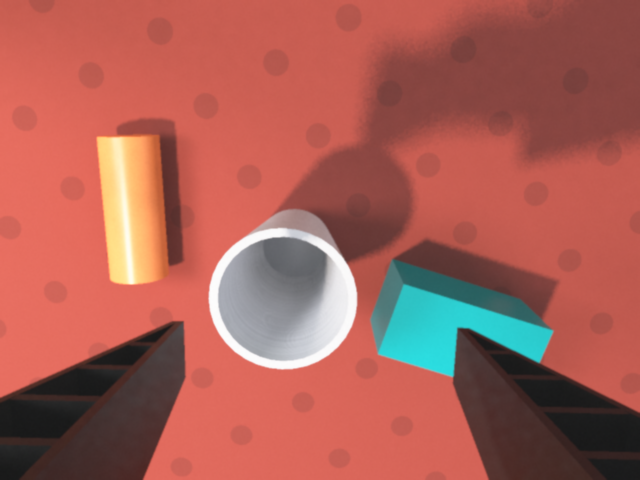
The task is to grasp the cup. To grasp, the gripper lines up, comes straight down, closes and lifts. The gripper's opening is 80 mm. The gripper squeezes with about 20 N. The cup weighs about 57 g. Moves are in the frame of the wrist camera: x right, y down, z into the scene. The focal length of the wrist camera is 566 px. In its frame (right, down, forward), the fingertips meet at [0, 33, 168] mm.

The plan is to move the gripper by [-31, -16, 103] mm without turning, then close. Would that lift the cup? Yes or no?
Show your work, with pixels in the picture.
Open fingertips: [172, 273] and [339, 277]
Their height above the table: 76 mm
Way in: a finger hits the cup at [349, 302].
Answer: No

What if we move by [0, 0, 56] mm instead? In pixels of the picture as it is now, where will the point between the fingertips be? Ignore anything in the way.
[319, 324]

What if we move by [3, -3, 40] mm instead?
[328, 322]

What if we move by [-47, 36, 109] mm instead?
[223, 382]

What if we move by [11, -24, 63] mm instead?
[347, 262]

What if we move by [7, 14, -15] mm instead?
[346, 414]

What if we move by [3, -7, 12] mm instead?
[328, 324]

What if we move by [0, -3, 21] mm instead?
[319, 331]
